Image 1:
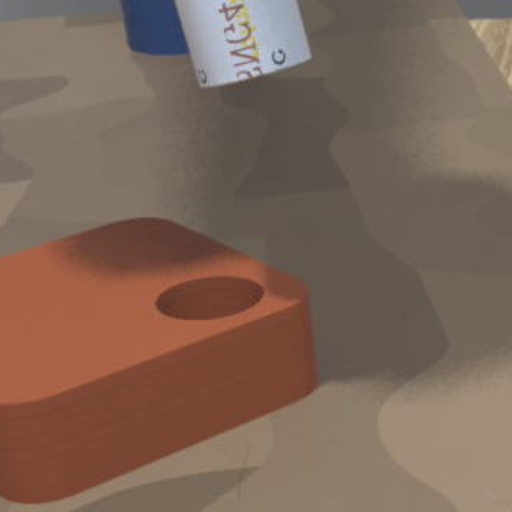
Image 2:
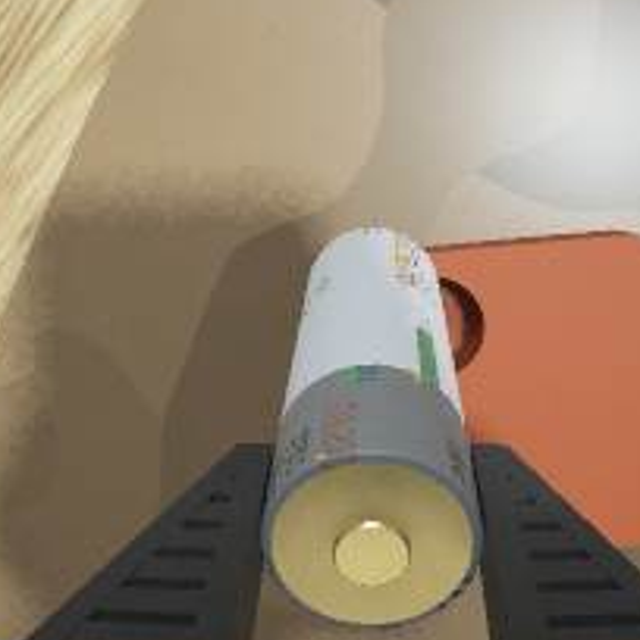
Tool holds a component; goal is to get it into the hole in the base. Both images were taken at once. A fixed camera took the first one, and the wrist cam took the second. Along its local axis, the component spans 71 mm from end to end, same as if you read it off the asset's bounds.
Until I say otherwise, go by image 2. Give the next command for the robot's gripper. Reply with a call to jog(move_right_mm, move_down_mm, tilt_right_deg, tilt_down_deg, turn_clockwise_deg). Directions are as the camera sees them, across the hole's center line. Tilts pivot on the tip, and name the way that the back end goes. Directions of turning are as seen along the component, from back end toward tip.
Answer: jog(9.7, 13.6, -4, -14, 0)
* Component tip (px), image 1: [256, 73]
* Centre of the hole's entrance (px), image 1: [209, 297]
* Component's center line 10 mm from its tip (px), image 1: [240, 18]
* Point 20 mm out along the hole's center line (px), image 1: [196, 203]
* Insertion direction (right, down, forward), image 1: [0.06, 0.85, 0.52]
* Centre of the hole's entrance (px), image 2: [433, 328]
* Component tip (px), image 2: [373, 289]
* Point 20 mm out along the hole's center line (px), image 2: [432, 344]
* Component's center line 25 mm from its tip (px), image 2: [373, 351]
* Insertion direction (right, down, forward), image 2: [0.08, -0.20, 0.98]
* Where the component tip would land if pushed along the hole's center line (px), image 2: [387, 264]
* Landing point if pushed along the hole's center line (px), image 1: [283, 305]

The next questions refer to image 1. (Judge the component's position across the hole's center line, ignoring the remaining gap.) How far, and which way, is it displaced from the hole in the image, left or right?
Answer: 14.5 mm right
